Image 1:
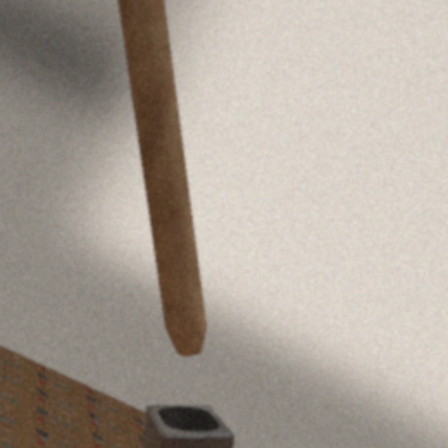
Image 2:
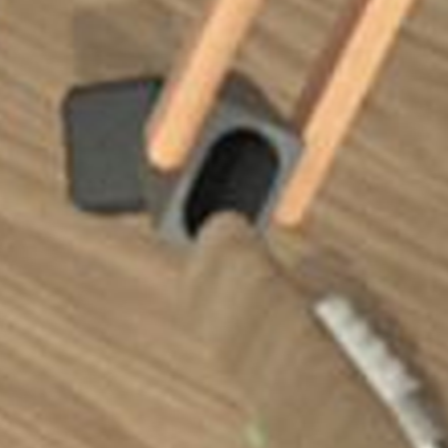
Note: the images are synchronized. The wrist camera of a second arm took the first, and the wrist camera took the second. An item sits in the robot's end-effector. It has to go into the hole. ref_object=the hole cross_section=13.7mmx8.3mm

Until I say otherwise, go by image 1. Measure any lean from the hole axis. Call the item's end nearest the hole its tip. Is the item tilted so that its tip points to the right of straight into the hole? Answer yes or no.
yes
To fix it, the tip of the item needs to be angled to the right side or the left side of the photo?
It needs to be angled to the left side.
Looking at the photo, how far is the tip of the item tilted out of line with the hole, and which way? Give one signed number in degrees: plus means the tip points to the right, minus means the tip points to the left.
11°
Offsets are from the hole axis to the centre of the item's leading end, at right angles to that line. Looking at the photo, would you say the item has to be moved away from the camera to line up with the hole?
No
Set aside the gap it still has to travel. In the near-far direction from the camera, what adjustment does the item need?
Move it nearer the camera.
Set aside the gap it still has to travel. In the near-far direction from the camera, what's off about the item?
It's too far from the camera.
